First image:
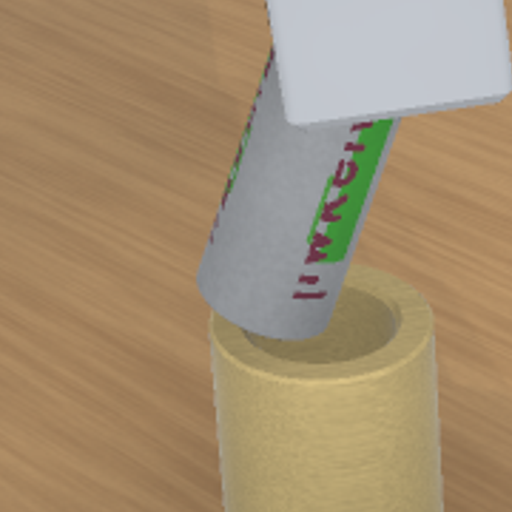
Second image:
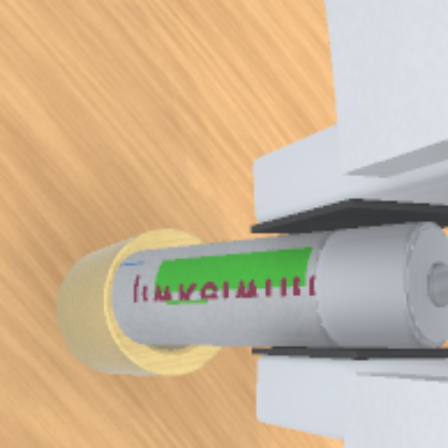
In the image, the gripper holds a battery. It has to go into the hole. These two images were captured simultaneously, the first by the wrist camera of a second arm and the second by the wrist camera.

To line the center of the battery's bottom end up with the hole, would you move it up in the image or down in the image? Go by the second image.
Down
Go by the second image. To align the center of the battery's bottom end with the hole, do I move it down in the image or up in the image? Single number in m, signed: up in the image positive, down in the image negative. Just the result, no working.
-0.0014
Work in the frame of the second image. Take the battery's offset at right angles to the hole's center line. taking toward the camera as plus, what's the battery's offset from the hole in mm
+5.7 mm
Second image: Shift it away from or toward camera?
Away
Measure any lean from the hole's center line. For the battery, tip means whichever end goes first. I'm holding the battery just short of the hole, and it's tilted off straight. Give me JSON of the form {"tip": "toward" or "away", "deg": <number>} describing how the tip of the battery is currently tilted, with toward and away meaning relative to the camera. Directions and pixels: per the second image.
{"tip": "toward", "deg": 19.6}
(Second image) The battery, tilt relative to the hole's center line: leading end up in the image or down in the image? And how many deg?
5.2 degrees up
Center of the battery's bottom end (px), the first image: (262, 299)
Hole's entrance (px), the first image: (320, 318)
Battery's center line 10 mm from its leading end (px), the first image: (289, 218)
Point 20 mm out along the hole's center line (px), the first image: (308, 144)
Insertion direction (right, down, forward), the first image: [0.10, 0.95, 0.29]
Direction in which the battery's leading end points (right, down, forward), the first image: [-0.25, 0.91, 0.32]
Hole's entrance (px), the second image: (172, 301)
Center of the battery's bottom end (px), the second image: (144, 297)
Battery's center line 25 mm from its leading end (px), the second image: (271, 291)
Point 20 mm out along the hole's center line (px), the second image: (232, 291)
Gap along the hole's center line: 0.0024 m
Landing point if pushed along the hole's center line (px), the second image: (138, 298)
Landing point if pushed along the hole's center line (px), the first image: (263, 319)
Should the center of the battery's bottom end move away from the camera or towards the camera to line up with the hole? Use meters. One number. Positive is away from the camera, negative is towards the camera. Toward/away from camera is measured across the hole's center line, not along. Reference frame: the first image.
-0.0001
